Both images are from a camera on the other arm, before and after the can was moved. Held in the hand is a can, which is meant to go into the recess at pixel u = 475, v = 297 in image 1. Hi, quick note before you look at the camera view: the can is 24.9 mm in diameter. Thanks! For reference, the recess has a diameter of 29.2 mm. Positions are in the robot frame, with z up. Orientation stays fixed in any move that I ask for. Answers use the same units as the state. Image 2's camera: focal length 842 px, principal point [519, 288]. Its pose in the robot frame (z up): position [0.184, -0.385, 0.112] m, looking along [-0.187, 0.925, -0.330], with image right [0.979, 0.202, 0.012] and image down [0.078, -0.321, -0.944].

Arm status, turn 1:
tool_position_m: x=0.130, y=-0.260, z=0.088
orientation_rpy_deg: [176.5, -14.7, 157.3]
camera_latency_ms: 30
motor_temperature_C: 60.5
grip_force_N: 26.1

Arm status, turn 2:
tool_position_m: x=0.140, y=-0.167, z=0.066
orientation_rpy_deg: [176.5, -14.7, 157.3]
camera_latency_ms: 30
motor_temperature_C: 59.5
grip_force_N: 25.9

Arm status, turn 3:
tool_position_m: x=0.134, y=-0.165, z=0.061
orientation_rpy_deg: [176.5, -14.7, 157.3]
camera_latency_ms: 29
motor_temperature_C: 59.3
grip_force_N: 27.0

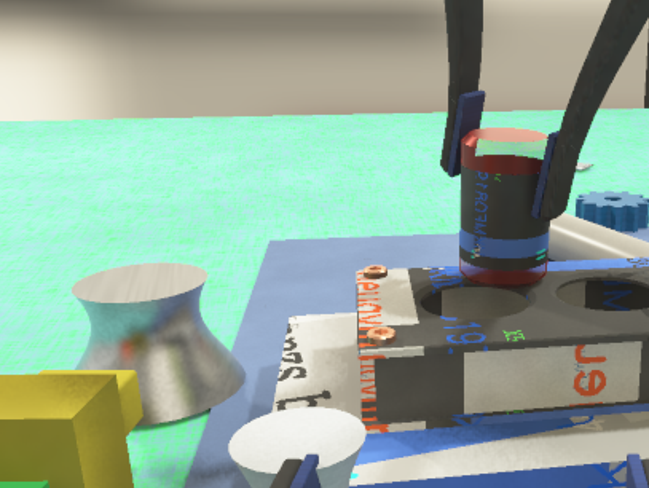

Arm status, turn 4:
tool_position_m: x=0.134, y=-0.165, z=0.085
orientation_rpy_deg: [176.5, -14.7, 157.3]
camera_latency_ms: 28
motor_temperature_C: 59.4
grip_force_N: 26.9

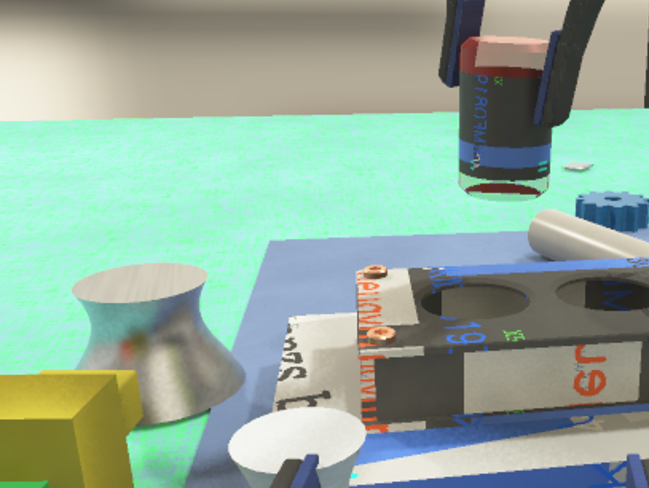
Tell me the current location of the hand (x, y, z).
x=0.134, y=-0.165, z=0.085

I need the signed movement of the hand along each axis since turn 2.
x=-0.006, y=0.002, z=0.019

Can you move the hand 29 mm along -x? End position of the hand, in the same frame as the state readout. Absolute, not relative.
x=0.105, y=-0.165, z=0.085
